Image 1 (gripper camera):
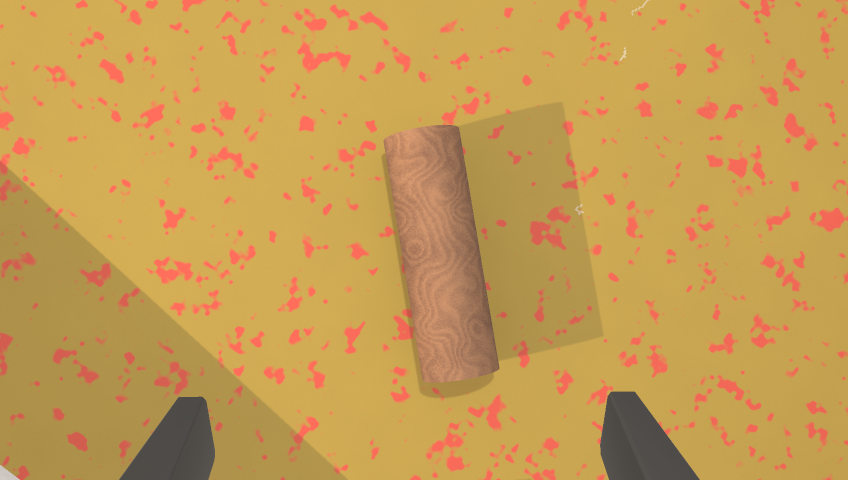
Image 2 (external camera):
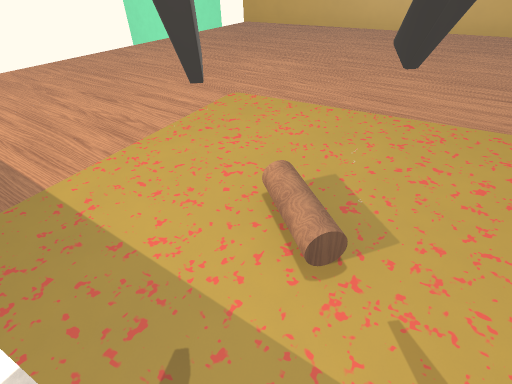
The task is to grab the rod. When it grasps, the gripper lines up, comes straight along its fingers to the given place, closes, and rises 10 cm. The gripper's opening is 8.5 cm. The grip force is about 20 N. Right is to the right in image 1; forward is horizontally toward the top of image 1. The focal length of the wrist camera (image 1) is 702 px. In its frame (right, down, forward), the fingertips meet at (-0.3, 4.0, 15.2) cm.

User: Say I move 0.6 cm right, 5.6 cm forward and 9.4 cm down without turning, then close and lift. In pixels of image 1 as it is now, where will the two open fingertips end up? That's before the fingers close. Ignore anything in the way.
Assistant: (305, 207) and (545, 206)

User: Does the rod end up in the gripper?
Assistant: No.

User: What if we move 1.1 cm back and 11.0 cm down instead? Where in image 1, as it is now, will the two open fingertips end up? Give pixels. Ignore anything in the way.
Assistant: (293, 392) and (522, 389)

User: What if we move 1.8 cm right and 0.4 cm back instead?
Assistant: (293, 442) and (685, 437)
